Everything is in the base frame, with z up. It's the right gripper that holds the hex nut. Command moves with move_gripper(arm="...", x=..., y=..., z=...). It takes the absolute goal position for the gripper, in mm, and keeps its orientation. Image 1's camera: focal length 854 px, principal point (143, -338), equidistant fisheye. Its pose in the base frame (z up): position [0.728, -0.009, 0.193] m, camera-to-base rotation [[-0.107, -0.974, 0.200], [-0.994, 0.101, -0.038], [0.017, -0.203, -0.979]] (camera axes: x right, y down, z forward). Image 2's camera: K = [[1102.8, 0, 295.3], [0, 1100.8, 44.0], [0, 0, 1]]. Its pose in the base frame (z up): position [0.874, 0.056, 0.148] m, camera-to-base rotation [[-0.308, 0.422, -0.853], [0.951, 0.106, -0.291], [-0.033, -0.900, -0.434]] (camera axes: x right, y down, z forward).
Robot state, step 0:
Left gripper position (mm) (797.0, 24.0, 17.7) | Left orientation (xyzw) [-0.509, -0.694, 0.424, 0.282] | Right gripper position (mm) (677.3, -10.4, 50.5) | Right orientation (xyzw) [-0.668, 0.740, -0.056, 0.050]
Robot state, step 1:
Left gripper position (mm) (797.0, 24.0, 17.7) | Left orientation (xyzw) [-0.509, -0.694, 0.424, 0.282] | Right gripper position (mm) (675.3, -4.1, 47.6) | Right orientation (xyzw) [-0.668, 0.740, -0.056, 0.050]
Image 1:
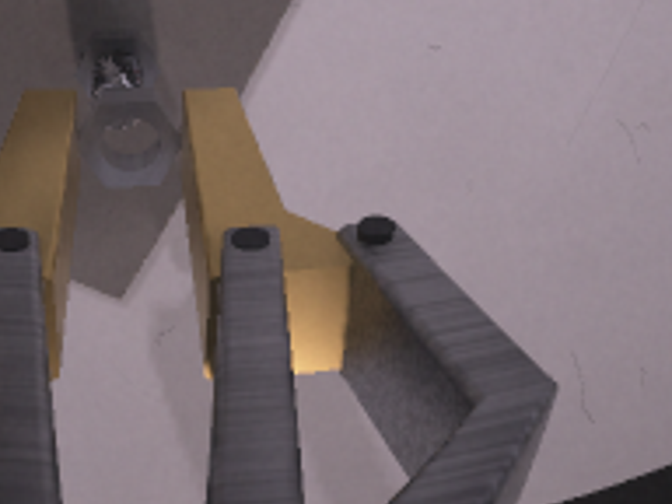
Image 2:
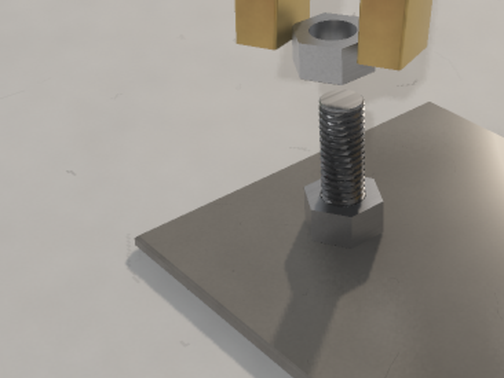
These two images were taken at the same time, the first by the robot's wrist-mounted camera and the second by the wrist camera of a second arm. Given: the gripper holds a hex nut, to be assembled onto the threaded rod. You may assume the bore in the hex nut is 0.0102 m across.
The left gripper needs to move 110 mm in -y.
move_gripper(arm="left", x=797.0, y=-86.0, z=17.7)
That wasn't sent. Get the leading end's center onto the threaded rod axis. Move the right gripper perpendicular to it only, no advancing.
move_gripper(arm="right", x=677.8, y=-1.8, z=47.6)
